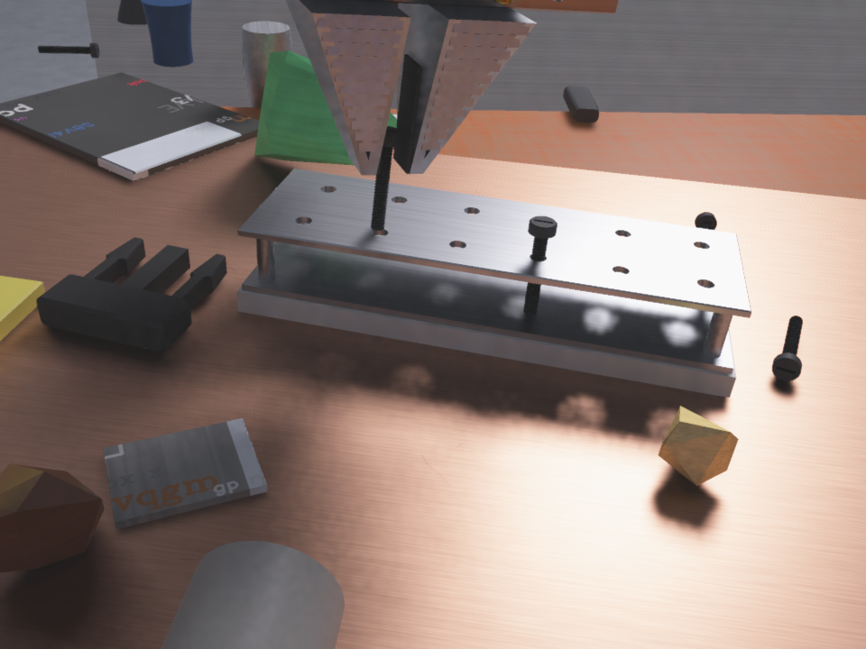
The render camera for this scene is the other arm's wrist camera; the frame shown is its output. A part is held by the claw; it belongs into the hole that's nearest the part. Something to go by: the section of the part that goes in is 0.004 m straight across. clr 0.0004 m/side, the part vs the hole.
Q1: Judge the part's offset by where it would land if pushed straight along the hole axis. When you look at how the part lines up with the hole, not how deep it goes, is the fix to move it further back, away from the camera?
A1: No
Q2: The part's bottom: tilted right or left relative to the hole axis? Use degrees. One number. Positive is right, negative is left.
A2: -4
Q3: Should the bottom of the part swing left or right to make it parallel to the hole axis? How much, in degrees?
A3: 4 degrees right
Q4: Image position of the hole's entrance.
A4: (379, 232)
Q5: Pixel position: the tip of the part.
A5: (377, 228)
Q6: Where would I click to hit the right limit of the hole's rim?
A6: (388, 232)
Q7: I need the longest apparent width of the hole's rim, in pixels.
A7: 17
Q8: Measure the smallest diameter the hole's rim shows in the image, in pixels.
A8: 8
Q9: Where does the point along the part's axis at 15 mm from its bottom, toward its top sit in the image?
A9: (382, 178)
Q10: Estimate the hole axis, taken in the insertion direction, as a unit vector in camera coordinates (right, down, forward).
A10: [-0.06, 0.83, 0.55]
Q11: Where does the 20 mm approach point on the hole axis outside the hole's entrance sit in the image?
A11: (381, 165)
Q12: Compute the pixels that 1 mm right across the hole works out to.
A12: 3.6
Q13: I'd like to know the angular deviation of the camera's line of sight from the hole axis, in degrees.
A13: 62
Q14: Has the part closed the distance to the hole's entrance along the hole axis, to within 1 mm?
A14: yes
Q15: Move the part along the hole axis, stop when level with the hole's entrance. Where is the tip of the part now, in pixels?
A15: (377, 228)
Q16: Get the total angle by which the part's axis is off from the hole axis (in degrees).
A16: 4
